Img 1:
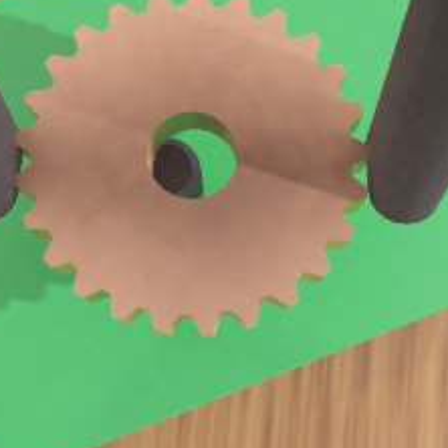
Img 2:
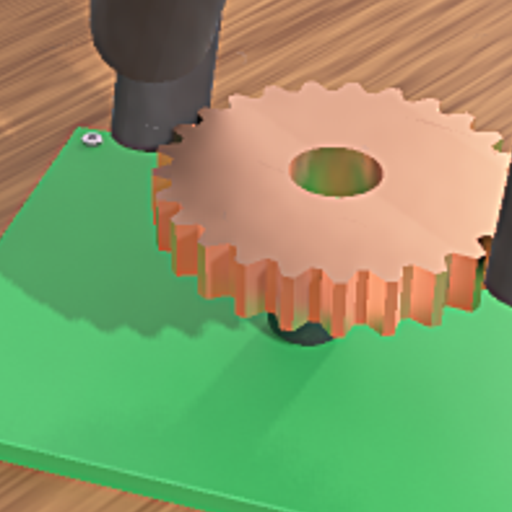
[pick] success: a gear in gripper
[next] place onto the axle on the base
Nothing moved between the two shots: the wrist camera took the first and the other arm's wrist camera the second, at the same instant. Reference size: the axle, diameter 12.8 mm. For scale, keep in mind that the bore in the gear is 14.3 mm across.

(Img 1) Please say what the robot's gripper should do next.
Move the gear 6 mm left and 2 mm up in the image. Then guide it straight on.

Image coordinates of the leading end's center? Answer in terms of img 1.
[194, 170]

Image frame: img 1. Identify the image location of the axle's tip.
[165, 169]

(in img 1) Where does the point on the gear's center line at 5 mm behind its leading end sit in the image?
[193, 162]

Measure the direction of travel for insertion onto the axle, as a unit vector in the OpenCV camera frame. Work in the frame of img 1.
[0.00, 0.16, 0.99]

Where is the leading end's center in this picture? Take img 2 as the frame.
[333, 221]

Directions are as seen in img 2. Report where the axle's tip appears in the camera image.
[309, 243]

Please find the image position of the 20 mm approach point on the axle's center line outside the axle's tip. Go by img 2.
[313, 140]

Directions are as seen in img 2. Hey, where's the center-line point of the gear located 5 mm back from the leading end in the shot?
[334, 195]

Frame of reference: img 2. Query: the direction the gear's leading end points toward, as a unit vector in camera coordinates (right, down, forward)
[0.08, 0.86, 0.50]

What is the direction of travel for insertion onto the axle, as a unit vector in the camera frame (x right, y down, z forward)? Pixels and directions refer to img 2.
[0.08, 0.86, 0.50]

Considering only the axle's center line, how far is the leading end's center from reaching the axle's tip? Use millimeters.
8 mm

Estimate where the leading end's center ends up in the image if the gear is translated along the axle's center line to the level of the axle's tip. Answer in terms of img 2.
[331, 261]

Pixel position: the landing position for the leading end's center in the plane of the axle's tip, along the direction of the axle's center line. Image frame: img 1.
[196, 180]
